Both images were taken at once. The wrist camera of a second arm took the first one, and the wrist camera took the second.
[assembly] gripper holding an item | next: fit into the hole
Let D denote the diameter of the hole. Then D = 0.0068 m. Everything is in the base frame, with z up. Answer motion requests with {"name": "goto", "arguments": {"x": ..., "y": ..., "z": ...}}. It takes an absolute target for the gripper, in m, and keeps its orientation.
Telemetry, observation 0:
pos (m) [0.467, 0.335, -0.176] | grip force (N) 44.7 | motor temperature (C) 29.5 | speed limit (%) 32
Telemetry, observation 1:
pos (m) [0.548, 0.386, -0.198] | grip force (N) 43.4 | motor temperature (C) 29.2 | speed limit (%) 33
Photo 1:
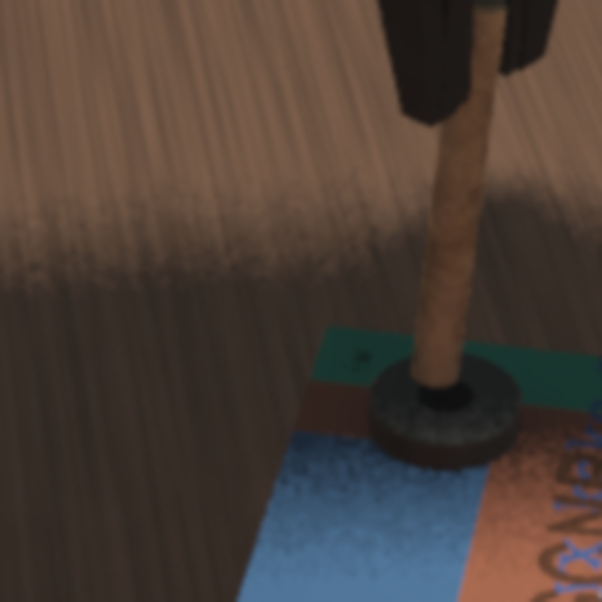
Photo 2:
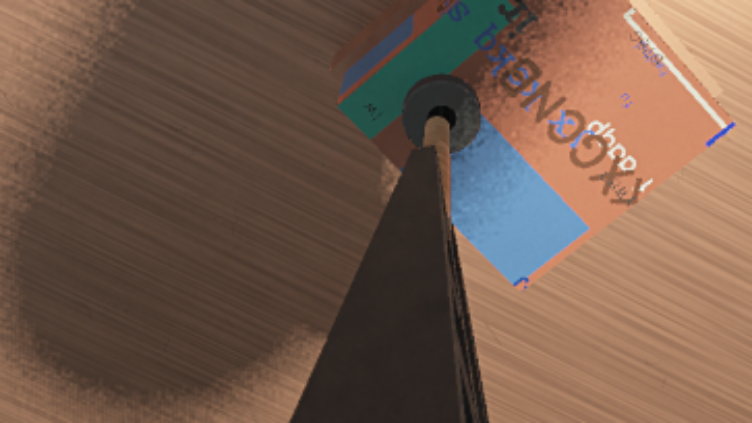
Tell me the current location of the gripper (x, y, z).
[0.548, 0.386, -0.198]

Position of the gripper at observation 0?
[0.467, 0.335, -0.176]

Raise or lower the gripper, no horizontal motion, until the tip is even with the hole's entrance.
{"name": "goto", "arguments": {"x": 0.548, "y": 0.386, "z": -0.200}}

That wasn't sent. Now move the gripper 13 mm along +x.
{"name": "goto", "arguments": {"x": 0.561, "y": 0.386, "z": -0.198}}
